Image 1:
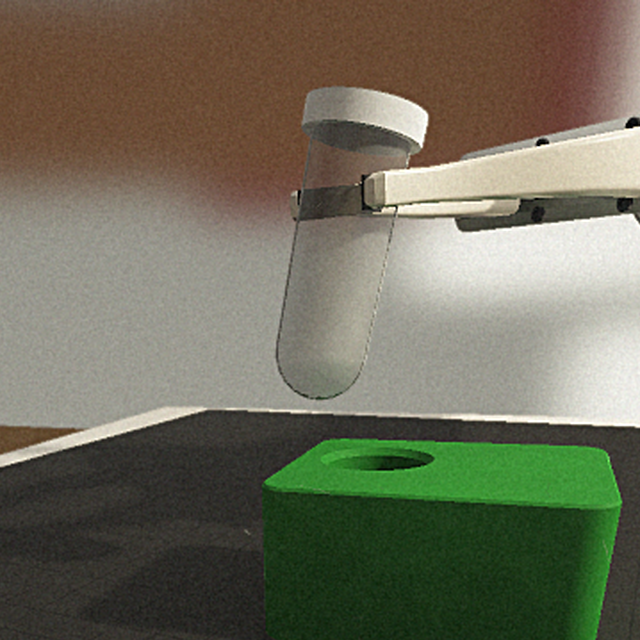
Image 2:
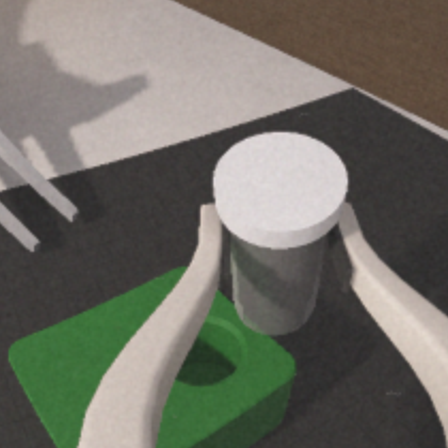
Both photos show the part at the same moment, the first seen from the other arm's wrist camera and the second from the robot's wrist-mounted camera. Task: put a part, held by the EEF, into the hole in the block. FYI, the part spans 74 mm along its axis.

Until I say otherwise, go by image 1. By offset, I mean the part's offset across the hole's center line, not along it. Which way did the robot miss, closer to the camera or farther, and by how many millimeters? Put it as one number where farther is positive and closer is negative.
+16 mm
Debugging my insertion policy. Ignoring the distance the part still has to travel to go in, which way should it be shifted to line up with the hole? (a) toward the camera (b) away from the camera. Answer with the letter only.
a
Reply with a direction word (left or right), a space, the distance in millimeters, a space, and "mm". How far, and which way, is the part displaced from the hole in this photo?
left 20 mm
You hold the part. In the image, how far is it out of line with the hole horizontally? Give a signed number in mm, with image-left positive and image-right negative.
+20 mm
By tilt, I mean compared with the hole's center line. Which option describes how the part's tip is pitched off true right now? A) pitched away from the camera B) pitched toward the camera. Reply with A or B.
B
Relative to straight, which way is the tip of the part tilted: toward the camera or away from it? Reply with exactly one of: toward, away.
toward
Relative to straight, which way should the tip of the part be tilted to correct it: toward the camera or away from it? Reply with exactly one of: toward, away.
away
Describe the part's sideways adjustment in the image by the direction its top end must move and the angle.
Left, 11°
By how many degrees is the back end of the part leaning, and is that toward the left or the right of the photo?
11°, toward the right.
